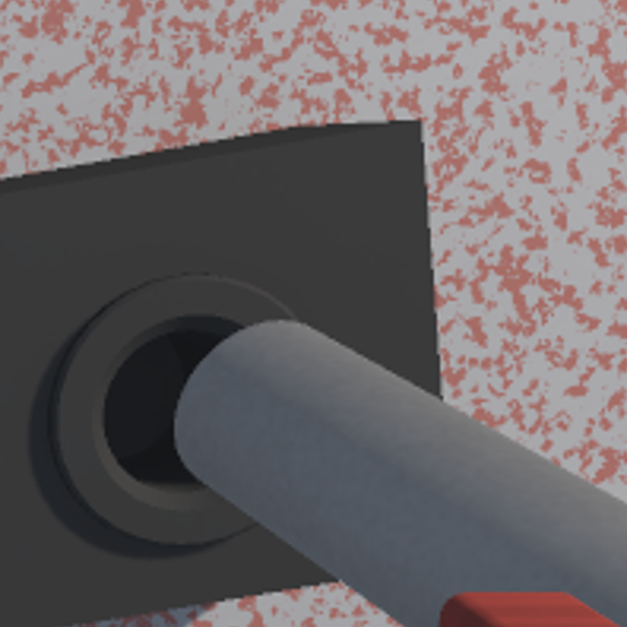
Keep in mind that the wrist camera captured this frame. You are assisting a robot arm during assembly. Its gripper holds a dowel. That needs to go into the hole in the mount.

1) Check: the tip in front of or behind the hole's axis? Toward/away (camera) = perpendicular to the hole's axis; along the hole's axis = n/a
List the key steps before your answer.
Tip at (257, 406), hole at (191, 413)
Gap along the axis ≈ 17.1 mm
Pushed straight in, it lands at (175, 383)
Its miss has a component of 25.4 px toward the viewer
Scale that way ≈ 11.9 px/mm
Offset = 25.4 / 11.9 = 2.1 mm
Final answer: in front
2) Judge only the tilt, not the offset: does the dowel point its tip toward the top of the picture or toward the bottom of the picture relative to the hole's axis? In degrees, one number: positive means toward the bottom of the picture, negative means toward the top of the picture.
-11
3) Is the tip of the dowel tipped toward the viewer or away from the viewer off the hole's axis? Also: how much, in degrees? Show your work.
If it were straight, the dowel would be seen about 23° from end-on
It's seen about 41° from end-on
Its rear end leans 41 - 23 = 18° away from the viewer, so its tip points toward the viewer
Final answer: toward, 18 degrees
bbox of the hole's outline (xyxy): [108, 331, 274, 495]
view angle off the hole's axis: 21 degrees
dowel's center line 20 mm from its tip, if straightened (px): (378, 440)
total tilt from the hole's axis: 20 degrees
